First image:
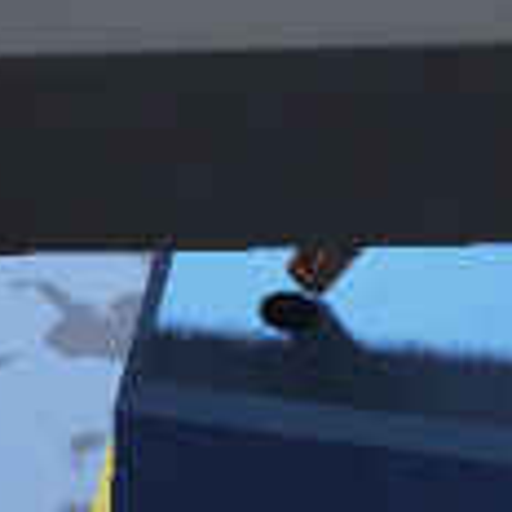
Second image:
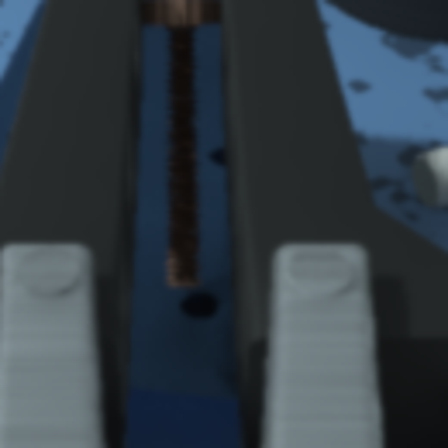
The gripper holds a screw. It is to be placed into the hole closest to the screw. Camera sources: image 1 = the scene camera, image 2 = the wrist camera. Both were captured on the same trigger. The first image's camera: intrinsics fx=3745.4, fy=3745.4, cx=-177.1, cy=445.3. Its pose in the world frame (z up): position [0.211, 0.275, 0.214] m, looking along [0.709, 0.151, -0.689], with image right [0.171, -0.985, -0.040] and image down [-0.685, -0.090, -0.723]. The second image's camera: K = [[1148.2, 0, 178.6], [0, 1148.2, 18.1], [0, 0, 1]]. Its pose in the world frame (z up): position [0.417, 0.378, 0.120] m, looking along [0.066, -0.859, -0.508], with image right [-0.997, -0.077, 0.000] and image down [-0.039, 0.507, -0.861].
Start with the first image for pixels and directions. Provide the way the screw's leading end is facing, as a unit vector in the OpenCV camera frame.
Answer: [-0.48, 0.61, 0.63]

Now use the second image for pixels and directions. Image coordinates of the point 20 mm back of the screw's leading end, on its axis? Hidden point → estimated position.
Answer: [182, 104]

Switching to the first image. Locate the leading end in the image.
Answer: [305, 276]

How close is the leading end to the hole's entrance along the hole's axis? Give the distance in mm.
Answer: 1.9 mm

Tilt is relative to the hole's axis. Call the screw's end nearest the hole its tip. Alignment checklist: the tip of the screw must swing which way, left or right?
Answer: right

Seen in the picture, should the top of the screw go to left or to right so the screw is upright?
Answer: left

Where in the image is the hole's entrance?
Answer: [289, 310]

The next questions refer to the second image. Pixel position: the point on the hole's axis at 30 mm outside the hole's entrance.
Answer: [203, 79]

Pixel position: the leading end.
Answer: [184, 284]

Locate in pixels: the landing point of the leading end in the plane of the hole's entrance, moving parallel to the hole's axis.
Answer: [184, 297]

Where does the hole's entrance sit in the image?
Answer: [200, 304]

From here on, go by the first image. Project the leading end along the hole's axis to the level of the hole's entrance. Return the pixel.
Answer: [304, 296]

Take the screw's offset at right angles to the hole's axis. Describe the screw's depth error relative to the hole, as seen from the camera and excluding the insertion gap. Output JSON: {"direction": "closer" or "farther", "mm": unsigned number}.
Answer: {"direction": "farther", "mm": 1.8}

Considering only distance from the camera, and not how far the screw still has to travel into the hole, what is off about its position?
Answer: It is too far from the camera

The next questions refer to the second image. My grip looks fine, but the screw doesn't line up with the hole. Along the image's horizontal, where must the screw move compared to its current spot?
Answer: To the right of it.

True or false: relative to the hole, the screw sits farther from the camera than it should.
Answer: True

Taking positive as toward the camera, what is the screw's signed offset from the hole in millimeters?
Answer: -1.1 mm
